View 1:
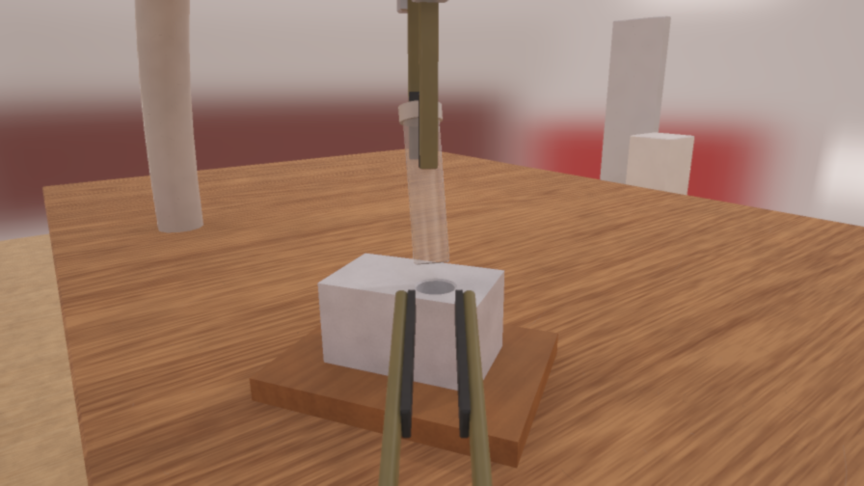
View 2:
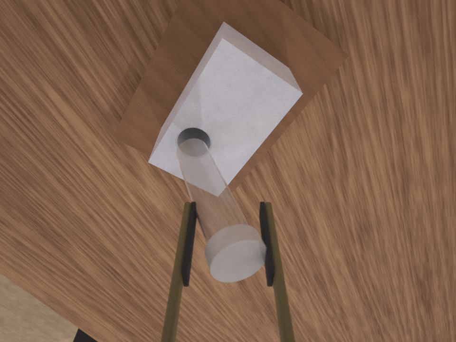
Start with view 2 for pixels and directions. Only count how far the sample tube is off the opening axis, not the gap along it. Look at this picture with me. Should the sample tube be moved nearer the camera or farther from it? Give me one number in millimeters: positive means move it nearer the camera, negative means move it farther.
-2 mm
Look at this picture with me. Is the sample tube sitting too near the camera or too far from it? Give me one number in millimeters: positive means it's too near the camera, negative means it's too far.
+2 mm
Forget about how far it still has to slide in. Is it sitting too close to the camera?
Yes
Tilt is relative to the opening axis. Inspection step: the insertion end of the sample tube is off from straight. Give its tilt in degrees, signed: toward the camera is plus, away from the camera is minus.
-4.4°
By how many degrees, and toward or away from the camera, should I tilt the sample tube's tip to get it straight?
4.4 degrees, toward the camera.
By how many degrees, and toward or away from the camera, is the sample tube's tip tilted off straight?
4.4 degrees, away from the camera.
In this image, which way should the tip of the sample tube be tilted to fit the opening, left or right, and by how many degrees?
Right, 17.4 degrees
